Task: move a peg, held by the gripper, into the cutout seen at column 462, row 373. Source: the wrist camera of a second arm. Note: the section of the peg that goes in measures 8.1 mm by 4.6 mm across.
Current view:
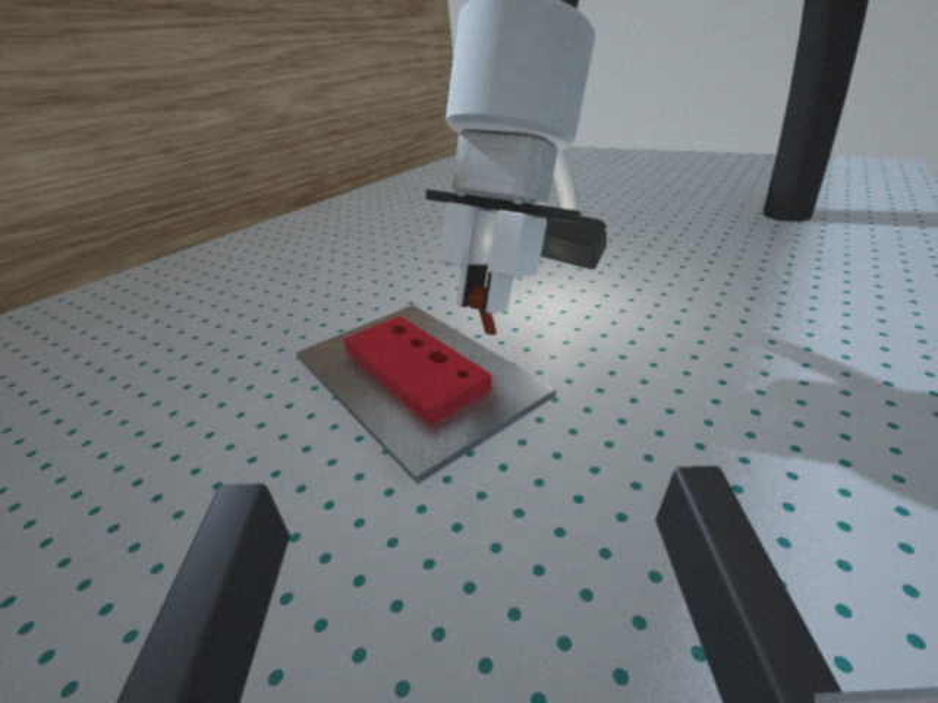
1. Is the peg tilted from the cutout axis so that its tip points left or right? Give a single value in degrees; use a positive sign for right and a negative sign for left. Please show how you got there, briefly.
Tip at [490, 332]
30 mm back along its center line: [479, 292]
If it were straight, that would be at [487, 288]
The difference has a component of 8.3 px left
At about 1.73 px/mm, that's 8.3 / 1.73 = 4.8 mm
Its upper end leans asin(4.8 / 30) = 9° that way, so its tip points right
Final answer: 9
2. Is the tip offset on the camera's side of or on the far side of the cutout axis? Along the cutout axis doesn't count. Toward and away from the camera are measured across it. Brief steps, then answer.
Tip at [490, 332], cutout at [462, 373]
Gap along the axis ≈ 7.8 mm
Pushed straight in, it lands at [491, 343]
Its miss has a component of 27.5 px away from the camera
Scale that way ≈ 0.93 px/mm
Offset = 27.5 / 0.93 = 29.6 mm
Final answer: far side
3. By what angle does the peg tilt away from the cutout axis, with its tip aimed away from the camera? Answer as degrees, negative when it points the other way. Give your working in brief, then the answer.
If it were straight, the peg would be seen about 59° from end-on
It's seen about 54° from end-on
Its upper end leans 59 - 54 = 5° towards the camera, so its tip points away from the camera
Final answer: 5
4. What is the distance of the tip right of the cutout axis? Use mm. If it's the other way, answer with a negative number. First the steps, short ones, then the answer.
Tip at [490, 332], cutout at [462, 373]
Gap along the axis ≈ 7.8 mm
Pushed straight in, it lands at [491, 343]
Its miss has a component of 32.2 px right
Scale that way ≈ 1.68 px/mm
Offset = 32.2 / 1.68 = 19.2 mm
Final answer: 19.2
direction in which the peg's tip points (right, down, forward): [0.22, 0.76, 0.61]
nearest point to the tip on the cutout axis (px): [460, 362]
